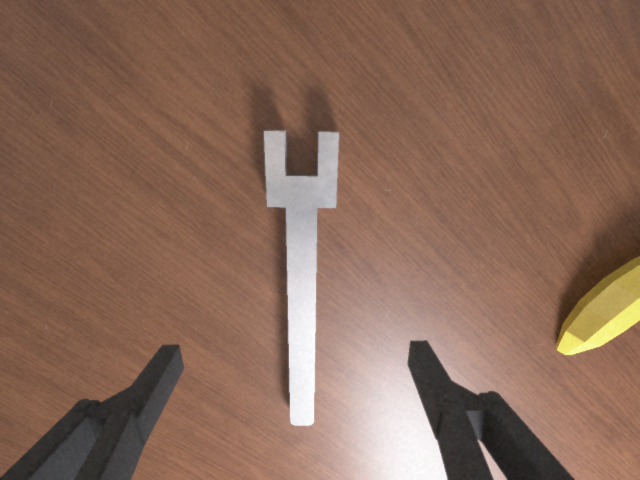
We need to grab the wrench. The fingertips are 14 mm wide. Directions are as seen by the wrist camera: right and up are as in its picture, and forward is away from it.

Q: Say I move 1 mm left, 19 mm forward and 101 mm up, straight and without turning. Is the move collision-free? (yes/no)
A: yes

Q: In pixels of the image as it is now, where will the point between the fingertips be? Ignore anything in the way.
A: (296, 148)

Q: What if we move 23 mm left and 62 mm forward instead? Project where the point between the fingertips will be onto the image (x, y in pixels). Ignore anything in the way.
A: (268, 321)

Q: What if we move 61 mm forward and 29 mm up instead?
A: (302, 277)

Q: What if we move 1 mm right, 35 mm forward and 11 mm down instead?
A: (302, 352)

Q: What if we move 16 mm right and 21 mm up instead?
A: (329, 309)

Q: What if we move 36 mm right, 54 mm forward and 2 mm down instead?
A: (358, 328)

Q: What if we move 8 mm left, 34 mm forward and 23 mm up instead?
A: (286, 292)

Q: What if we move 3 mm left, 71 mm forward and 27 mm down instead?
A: (299, 358)

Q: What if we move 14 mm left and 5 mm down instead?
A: (265, 365)
